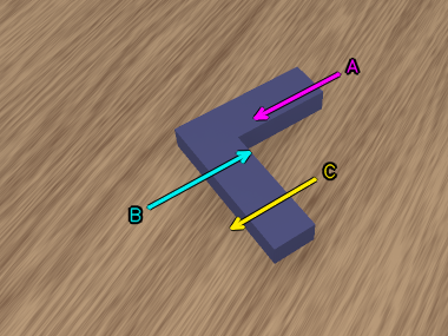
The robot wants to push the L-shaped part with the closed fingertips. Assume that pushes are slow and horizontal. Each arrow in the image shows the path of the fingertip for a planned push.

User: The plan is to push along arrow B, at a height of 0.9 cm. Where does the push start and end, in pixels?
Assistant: From [149, 207] to [248, 152]

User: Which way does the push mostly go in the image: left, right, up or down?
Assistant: right

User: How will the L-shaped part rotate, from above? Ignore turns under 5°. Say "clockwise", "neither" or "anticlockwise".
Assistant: neither
